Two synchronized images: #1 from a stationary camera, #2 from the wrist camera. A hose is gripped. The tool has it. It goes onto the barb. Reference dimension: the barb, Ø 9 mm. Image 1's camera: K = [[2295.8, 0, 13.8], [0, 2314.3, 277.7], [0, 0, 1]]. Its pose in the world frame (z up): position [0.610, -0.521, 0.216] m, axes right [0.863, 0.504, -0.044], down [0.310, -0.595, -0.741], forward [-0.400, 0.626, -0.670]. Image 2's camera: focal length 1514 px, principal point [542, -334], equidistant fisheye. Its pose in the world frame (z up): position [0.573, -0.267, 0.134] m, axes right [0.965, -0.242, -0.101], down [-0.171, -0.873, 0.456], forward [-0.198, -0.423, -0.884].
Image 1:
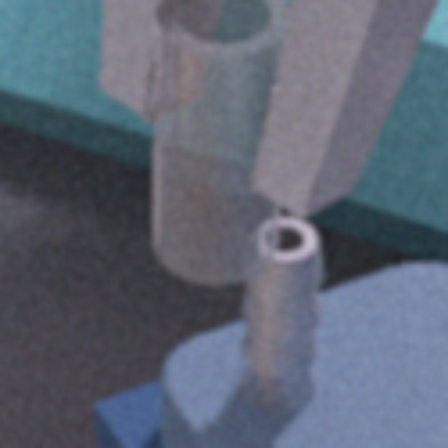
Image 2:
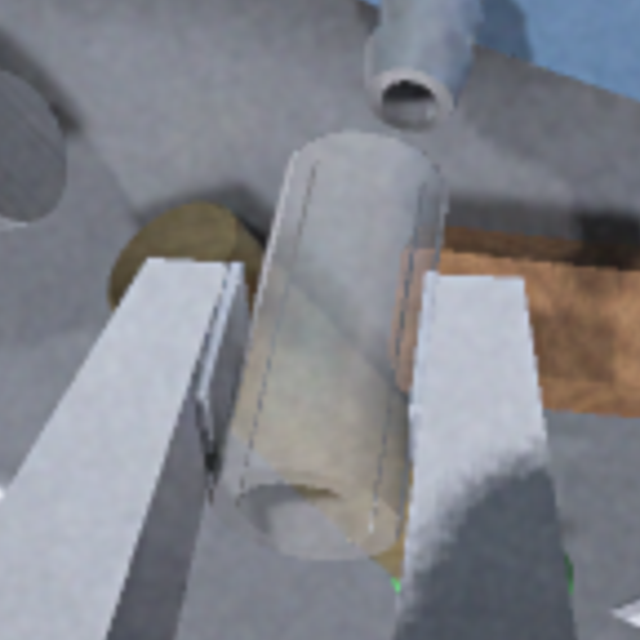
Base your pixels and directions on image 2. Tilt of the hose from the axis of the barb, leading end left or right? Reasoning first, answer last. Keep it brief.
Leading end at [367, 184]
30 mm back along its center line: [307, 498]
If it were straight, that would be at [287, 489]
The difference has a component of 21.6 px right
At about 14.67 px/mm, that's 21.6 / 14.67 = 1.5 mm
Its tail end leans asin(1.5 / 30) = 3° that way, so its leading end points left
So: left
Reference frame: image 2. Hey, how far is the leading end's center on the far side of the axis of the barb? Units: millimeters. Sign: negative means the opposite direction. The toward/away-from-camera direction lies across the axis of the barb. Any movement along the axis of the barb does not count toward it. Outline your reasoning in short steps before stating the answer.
Image 2: leading end at [367, 184], barb at [409, 101]
Image 1: leading end at [215, 243], barb at [284, 239]
Let g be the gap along the axis, d the offset away from image 2's camera, and s the offset to the right in image 2
s ≈ -1.6 mm
In image 2 it looks 7.6 mm out along the axis: 0.71 g + 0.71 d + 0.01 s = 7.6
In image 1 it looks -0.8 mm out along the axis: 0.75 g - 0.41 d - 0.51 s = -0.8
Solving: g = 2.4 mm, d = 8.3 mm
So: 8.3
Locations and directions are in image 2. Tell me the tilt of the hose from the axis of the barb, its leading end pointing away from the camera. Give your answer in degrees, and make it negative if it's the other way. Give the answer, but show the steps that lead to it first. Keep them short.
Leading end at [367, 184]
30 mm back along its center line: [307, 498]
If it were straight, that would be at [287, 489]
The difference has a component of 4.8 px away from the camera
At about 6.85 px/mm, that's 4.8 / 6.85 = 0.7 mm
Its tail end leans asin(0.7 / 30) = 1° that way, so its leading end points towards the camera
So: -1
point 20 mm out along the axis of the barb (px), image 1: [291, 94]
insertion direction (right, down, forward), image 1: [0.04, 0.74, 0.67]
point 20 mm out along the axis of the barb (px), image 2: [362, 293]
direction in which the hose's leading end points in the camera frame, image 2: [0.06, -0.49, 0.87]
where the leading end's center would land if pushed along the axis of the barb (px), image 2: [372, 163]
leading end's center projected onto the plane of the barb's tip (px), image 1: [215, 259]
